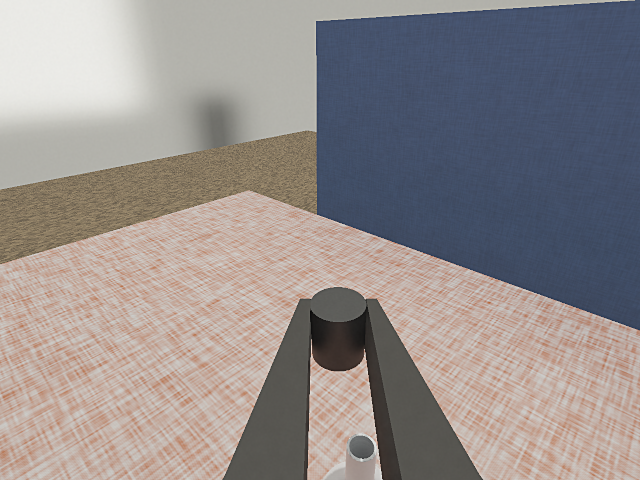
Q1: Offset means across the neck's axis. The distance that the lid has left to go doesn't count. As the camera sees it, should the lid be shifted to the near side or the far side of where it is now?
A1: the near side
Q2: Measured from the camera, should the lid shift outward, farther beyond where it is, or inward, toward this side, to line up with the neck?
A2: Inward
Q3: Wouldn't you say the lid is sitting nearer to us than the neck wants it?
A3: No
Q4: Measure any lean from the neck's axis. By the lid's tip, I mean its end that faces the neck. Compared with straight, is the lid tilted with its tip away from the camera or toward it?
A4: It's tilted with its tip away from the camera.
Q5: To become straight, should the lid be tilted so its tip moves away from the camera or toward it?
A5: It should be tilted so its tip moves toward the camera.
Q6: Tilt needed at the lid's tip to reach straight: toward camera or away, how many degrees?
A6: Toward, 2°
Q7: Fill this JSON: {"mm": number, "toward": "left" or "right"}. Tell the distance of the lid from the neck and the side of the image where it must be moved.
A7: {"mm": 10, "toward": "right"}
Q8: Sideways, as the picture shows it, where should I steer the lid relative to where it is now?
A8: Further right
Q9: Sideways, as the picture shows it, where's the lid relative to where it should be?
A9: Too far left
